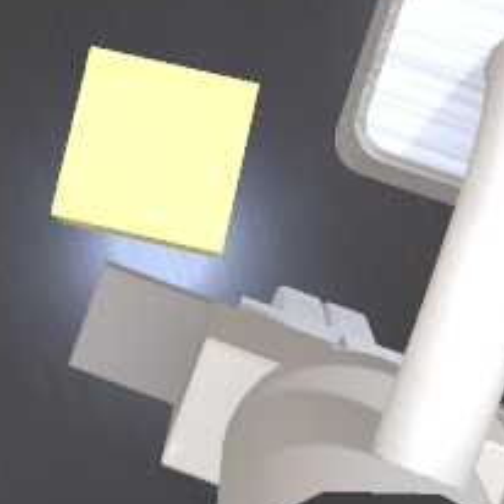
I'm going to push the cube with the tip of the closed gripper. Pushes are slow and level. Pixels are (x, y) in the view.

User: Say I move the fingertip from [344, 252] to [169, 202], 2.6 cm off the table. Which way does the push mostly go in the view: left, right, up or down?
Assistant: left

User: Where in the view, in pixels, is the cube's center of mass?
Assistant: [156, 158]

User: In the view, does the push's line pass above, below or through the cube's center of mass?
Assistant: Below it

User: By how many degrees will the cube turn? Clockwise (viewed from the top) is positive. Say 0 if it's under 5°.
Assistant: 25
